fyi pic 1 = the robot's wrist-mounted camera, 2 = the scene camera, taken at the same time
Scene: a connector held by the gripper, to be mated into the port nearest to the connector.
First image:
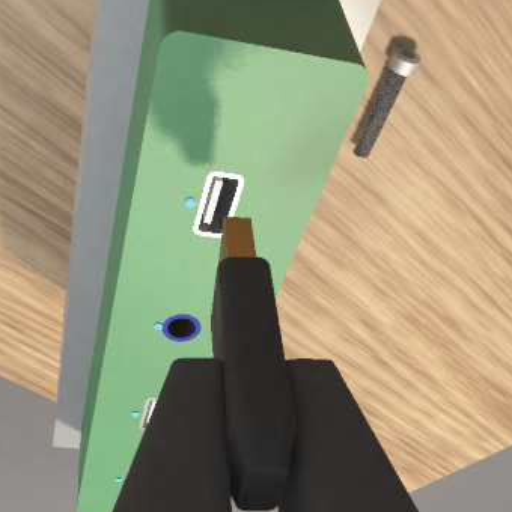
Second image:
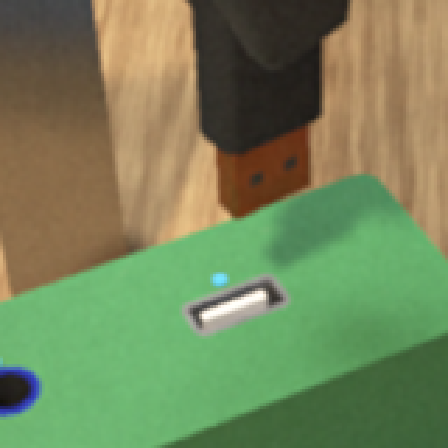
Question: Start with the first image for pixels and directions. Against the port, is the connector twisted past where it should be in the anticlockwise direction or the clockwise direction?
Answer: anticlockwise
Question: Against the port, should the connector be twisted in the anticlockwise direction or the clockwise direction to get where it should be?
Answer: clockwise
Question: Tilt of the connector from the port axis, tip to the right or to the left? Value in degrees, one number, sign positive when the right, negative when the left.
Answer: 1
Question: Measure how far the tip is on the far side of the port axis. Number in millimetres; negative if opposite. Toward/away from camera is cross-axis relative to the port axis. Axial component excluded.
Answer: -4.9
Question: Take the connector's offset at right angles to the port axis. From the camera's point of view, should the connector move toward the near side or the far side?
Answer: Toward the far side.
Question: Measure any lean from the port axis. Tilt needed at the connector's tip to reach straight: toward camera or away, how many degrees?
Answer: Toward, 2°
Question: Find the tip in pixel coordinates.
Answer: (233, 246)
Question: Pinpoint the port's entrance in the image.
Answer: (217, 206)
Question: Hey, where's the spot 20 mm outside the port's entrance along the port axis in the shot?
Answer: (226, 277)
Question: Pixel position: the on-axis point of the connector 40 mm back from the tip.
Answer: (254, 434)
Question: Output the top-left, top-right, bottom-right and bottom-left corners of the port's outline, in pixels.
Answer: (212, 175), (240, 179), (222, 234), (197, 230)
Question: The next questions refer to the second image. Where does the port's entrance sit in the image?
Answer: (236, 305)
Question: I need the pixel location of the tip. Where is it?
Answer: (264, 196)
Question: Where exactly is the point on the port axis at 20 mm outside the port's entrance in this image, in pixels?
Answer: (227, 196)
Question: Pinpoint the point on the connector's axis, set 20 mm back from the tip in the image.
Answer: (260, 71)
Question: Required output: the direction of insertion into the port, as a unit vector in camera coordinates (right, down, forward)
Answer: [0.04, 0.69, 0.72]
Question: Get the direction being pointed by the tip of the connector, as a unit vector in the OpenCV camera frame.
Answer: [0.02, 0.71, 0.70]
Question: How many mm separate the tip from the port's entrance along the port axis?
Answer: 17.9 mm
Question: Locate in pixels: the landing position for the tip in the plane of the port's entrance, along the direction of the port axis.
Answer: (270, 292)
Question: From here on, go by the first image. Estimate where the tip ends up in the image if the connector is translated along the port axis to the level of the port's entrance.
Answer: (225, 182)
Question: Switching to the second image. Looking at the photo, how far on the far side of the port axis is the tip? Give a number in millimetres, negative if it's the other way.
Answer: 2.0
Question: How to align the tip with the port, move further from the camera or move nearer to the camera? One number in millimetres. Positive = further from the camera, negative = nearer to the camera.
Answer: -2.0
